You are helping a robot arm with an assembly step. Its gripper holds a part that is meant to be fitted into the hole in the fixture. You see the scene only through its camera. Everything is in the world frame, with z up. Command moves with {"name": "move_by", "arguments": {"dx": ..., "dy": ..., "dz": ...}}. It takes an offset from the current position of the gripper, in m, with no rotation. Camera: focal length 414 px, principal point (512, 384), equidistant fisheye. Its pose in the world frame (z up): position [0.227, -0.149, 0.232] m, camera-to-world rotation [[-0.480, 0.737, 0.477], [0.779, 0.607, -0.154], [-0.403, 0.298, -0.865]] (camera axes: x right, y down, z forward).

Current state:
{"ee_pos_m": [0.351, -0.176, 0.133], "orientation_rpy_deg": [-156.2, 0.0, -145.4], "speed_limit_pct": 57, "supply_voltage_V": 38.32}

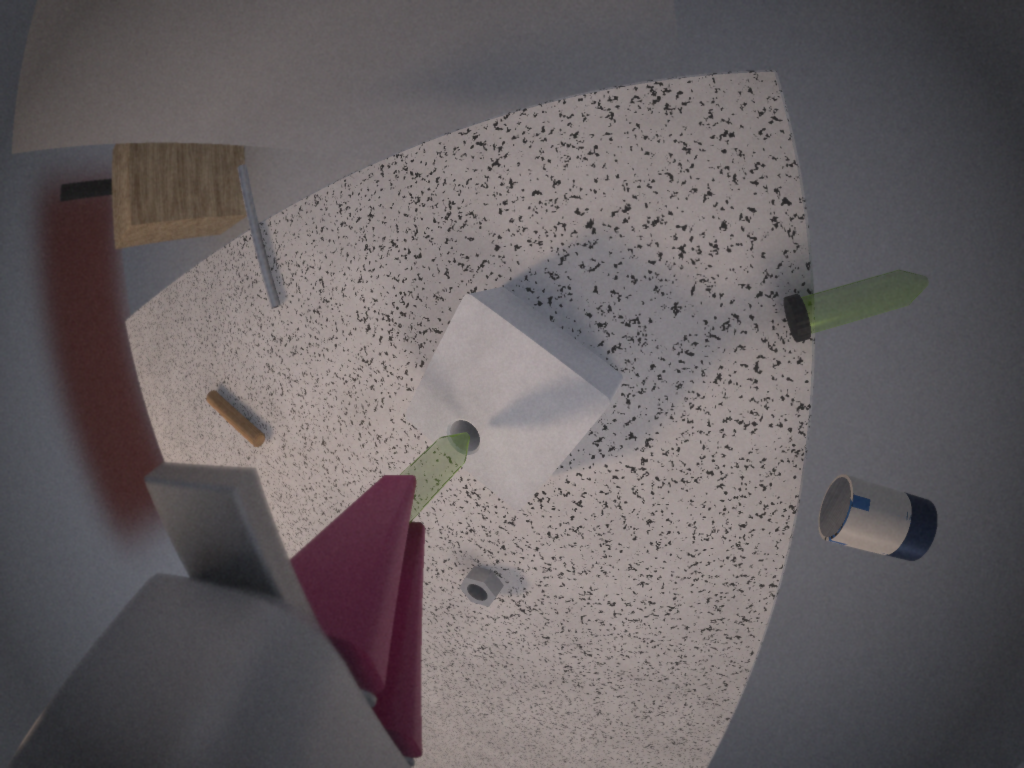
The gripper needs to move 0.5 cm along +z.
{"name": "move_by", "arguments": {"dx": 0.000, "dy": 0.000, "dz": 0.005}}
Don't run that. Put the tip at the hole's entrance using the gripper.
{"name": "move_by", "arguments": {"dx": 0.007, "dy": -0.002, "dz": -0.007}}
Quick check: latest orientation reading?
[-156.2, 0.0, -145.4]
